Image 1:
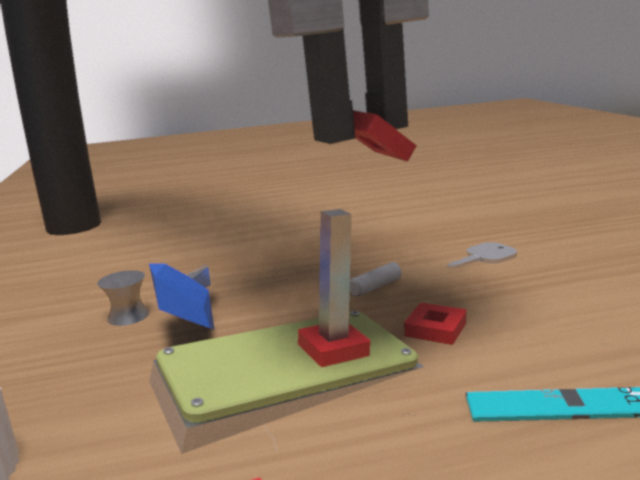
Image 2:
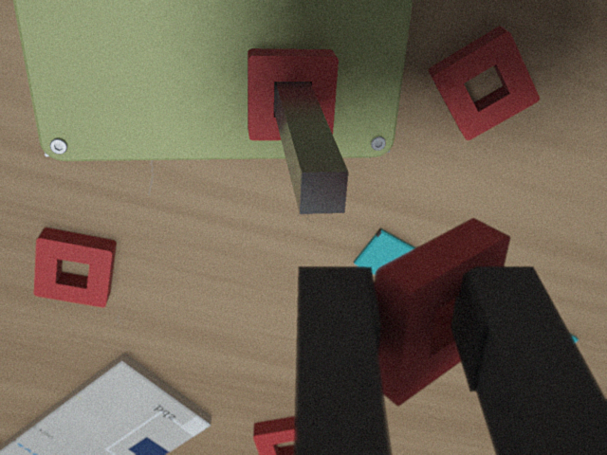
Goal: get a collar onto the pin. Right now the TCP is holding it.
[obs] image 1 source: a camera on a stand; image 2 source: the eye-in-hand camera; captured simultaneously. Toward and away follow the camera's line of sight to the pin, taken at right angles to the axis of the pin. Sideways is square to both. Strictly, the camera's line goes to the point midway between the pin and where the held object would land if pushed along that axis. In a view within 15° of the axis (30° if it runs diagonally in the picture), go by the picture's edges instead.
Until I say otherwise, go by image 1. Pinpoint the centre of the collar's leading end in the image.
(371, 142)
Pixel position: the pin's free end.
(335, 212)
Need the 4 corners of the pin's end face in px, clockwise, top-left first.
(320, 211), (340, 208), (351, 214), (331, 216)
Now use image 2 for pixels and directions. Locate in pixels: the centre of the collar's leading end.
(419, 298)
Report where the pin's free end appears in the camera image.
(323, 193)
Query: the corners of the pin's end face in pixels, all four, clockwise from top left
(301, 172), (348, 171), (344, 213), (299, 214)
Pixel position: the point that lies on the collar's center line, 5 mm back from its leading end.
(442, 313)
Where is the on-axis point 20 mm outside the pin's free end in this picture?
(341, 247)
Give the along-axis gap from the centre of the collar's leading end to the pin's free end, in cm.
2.86
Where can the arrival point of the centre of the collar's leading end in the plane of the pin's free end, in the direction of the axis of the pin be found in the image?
(380, 215)
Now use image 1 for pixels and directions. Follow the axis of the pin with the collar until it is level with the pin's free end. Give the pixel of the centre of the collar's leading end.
(368, 212)
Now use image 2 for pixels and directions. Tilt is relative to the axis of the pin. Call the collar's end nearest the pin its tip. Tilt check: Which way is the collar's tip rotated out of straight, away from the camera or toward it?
The tip is rotated 14° toward the camera.
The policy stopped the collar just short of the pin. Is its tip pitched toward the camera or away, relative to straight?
Its tip is pitched toward the camera.
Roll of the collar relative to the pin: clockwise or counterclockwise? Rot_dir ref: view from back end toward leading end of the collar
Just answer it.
Counterclockwise
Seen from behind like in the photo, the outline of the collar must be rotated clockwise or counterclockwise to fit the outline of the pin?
clockwise
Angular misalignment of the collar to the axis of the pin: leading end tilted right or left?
Left
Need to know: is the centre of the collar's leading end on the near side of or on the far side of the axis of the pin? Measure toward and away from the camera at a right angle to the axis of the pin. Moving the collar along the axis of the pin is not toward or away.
Far side
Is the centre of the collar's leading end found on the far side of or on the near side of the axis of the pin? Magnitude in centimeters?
0.99 cm to the far side
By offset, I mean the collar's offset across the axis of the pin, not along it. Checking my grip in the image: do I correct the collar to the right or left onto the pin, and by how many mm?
Left, 9.1 mm
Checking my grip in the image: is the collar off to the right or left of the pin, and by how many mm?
Right, 9.1 mm
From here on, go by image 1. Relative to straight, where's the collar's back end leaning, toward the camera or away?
It's leaning away from the camera.
